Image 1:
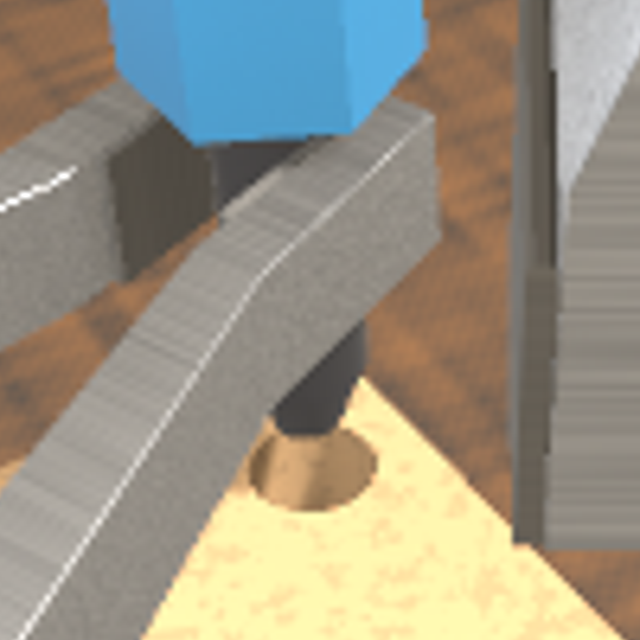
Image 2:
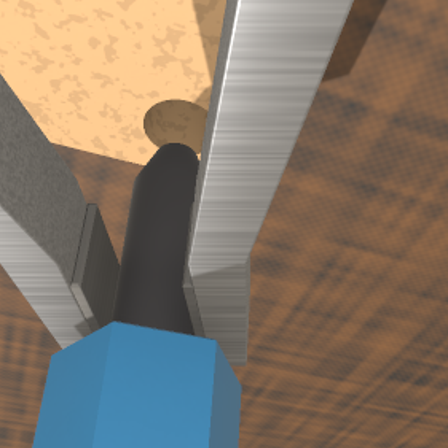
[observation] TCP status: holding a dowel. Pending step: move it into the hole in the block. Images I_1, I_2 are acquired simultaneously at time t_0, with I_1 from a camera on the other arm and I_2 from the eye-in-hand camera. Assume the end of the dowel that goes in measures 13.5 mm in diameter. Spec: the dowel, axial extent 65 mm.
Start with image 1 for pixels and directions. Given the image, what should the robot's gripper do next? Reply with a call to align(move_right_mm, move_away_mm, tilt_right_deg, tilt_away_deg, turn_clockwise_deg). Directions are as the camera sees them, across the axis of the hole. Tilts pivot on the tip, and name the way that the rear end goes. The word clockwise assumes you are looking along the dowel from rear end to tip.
align(0.0, 0.0, 0, 0, 0)
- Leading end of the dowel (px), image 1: (307, 415)
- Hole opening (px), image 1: (312, 467)
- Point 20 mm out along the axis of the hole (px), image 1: (297, 321)
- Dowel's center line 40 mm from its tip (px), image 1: (275, 93)
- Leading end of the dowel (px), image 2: (177, 157)
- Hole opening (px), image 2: (180, 128)
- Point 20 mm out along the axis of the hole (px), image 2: (170, 211)
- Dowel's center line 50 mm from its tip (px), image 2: (145, 409)
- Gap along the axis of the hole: 7 mm
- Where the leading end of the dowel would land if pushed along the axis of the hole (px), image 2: (180, 128)
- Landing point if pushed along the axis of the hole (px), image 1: (313, 467)

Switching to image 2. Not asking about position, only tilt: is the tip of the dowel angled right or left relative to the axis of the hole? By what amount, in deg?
0.0°
